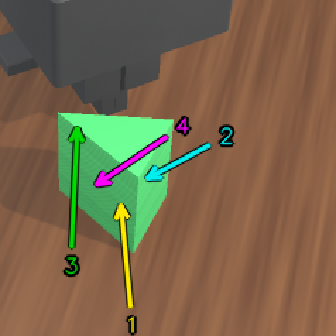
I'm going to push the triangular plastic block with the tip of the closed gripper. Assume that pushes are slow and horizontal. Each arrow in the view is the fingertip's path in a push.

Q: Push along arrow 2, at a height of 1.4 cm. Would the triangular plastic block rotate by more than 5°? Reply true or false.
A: true
